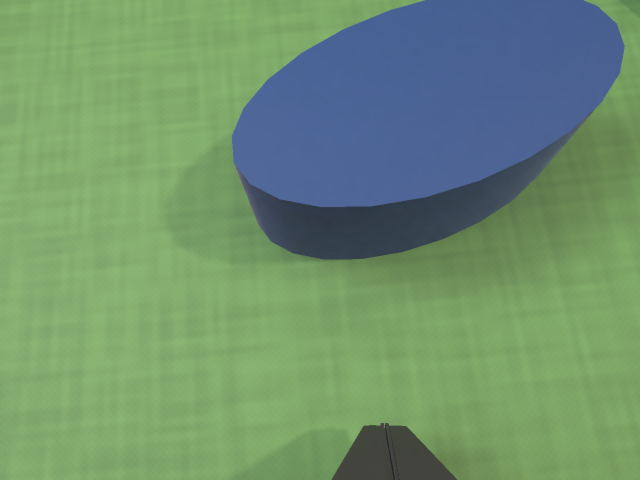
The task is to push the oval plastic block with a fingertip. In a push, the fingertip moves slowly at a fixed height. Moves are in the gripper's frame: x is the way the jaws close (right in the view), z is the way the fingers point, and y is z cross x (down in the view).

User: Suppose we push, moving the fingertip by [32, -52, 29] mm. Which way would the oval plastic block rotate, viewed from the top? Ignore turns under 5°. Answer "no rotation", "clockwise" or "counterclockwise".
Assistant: counterclockwise
